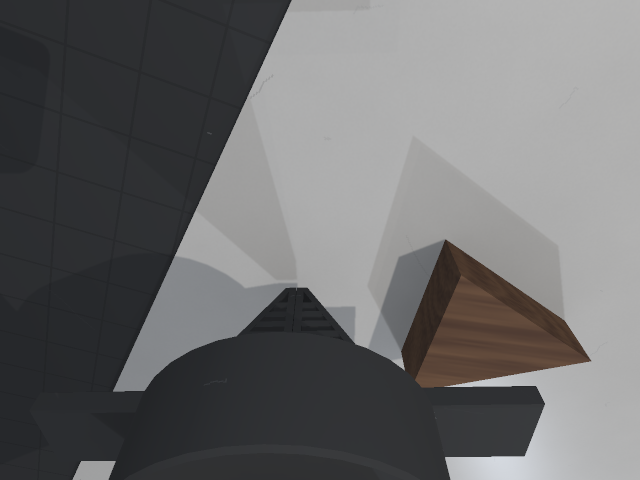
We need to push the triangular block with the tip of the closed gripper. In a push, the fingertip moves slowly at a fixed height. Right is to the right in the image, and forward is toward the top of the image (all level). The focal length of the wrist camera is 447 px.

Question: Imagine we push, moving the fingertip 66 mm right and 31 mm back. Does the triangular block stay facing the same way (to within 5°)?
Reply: No.

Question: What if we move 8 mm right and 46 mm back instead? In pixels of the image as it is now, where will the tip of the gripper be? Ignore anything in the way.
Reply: (321, 386)

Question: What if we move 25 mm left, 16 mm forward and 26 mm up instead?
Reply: (199, 314)
